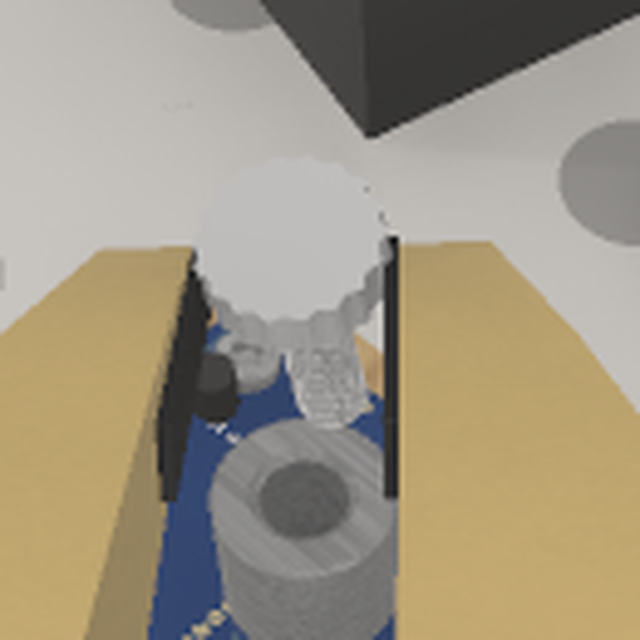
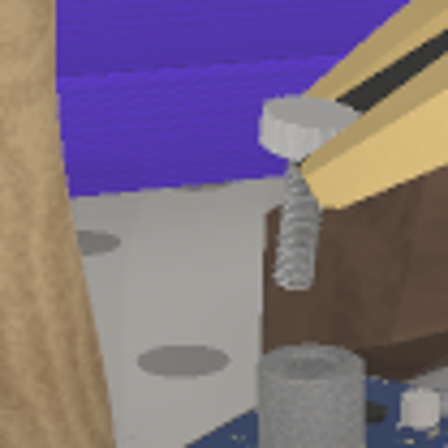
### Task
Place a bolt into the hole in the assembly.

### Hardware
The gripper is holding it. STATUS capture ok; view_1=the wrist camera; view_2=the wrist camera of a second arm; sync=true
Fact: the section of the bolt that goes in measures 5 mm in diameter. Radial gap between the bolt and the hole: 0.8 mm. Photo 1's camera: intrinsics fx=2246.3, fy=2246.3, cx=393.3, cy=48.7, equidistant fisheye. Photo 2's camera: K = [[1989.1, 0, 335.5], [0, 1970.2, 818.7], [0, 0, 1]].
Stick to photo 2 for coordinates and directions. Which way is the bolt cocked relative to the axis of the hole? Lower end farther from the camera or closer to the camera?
Farther
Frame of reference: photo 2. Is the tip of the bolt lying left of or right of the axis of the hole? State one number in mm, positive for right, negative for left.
-2.2
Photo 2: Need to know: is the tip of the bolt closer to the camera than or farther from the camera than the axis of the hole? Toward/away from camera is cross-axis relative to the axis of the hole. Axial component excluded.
Farther
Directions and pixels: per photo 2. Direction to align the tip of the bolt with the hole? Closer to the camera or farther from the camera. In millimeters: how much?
2.1 mm closer
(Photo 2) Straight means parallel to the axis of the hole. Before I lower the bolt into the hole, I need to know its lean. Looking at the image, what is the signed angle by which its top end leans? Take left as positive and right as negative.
-7°
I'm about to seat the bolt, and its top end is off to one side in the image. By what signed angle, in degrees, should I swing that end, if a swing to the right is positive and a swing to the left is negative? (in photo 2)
-7°
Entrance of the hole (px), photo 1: (303,493)
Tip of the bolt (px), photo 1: (332,398)
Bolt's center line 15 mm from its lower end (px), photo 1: (302,288)
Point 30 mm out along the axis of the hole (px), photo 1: (277,237)
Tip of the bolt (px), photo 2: (293,281)
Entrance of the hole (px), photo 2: (310,361)
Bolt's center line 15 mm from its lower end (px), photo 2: (307,163)
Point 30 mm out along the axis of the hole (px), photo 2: (310,120)
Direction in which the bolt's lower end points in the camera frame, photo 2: [-0.13, 0.79, 0.60]
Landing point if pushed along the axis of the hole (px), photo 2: (293,355)
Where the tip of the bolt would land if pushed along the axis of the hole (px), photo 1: (338,473)
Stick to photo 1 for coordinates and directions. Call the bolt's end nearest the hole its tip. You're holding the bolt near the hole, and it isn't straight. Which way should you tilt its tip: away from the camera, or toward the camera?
toward
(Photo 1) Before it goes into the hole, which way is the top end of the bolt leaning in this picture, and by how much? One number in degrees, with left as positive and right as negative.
5°
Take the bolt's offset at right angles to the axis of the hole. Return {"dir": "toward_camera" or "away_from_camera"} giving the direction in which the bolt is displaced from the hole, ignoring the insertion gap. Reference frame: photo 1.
{"dir": "away_from_camera"}
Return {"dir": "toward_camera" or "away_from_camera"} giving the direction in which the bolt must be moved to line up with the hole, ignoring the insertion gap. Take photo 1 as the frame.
{"dir": "toward_camera"}
